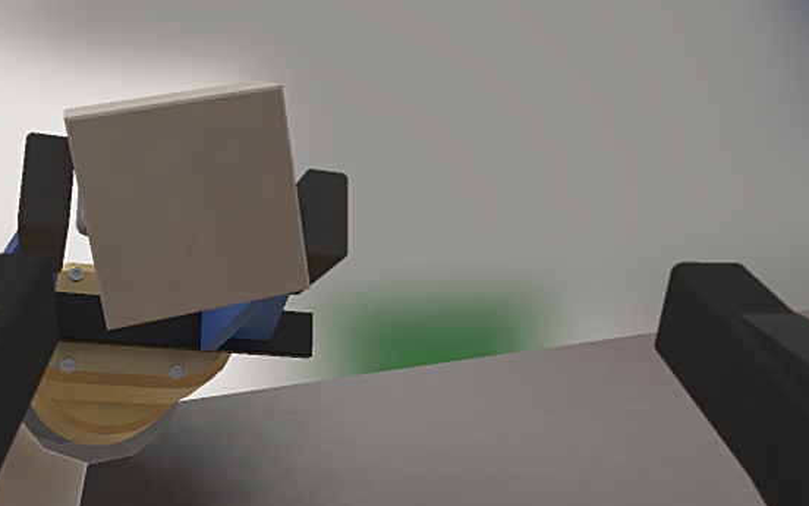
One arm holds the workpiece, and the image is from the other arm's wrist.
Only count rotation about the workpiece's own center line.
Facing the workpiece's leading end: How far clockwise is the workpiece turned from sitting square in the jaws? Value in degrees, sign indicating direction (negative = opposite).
-17
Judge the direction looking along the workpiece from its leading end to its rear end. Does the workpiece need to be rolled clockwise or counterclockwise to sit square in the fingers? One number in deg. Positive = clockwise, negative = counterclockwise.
17
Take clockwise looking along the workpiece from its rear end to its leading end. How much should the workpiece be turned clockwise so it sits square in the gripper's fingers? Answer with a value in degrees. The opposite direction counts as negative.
-17
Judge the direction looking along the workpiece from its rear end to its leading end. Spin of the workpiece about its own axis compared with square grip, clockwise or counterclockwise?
clockwise
